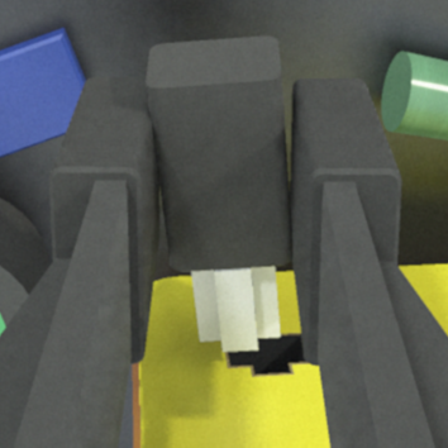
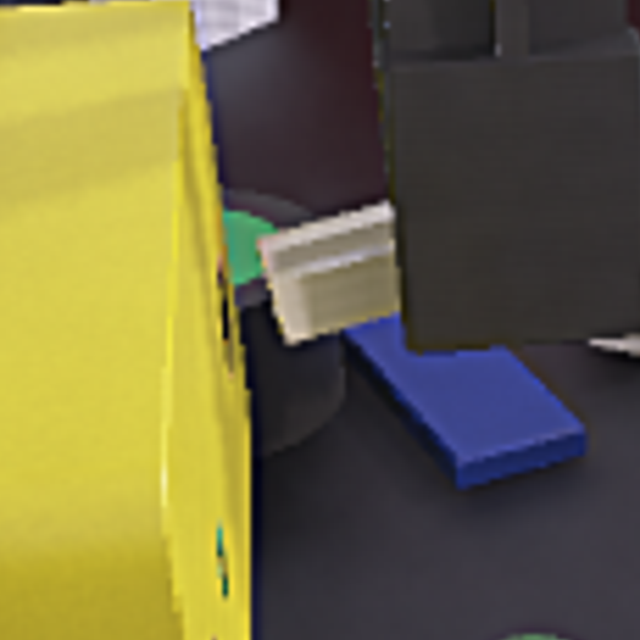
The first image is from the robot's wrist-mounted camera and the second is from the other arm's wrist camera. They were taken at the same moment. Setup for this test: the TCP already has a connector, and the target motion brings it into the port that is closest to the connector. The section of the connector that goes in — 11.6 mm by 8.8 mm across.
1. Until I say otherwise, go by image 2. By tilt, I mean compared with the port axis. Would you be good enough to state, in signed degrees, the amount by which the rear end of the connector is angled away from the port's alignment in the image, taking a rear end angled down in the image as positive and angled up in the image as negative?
-11°
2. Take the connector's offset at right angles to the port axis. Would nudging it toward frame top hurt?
Yes
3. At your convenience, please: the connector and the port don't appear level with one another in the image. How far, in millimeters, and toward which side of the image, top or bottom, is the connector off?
Toward the top, 2.0 mm
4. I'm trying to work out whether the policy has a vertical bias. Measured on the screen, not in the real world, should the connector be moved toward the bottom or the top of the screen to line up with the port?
Bottom
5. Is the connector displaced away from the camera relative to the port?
Yes
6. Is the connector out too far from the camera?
Yes
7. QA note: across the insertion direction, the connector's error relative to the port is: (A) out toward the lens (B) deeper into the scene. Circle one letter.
B
